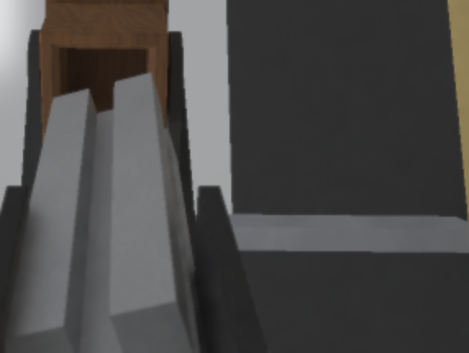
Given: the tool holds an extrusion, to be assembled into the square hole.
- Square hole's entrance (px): [103, 92]
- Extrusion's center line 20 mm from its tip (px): [115, 192]
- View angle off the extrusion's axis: 31°
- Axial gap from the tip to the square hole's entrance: 20.4 mm
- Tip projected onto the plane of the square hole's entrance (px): [117, 83]
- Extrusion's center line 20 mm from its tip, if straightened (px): [114, 191]
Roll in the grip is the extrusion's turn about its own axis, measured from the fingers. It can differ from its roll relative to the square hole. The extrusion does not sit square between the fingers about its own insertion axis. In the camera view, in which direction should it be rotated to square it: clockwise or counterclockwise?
Clockwise
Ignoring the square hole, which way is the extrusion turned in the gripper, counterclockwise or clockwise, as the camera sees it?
It's turned counterclockwise in the gripper.
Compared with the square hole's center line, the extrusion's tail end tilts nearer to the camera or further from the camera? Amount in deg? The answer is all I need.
1° further
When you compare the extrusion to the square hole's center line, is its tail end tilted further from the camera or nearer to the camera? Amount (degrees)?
1° further
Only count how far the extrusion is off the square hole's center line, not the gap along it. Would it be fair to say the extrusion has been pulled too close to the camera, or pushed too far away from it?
pulled
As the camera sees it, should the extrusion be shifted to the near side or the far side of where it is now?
the far side
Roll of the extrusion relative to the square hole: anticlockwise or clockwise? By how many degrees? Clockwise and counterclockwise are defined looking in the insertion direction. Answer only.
17° anticlockwise
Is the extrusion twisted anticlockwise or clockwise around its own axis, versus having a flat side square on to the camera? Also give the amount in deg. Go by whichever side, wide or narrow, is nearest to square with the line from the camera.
17° anticlockwise
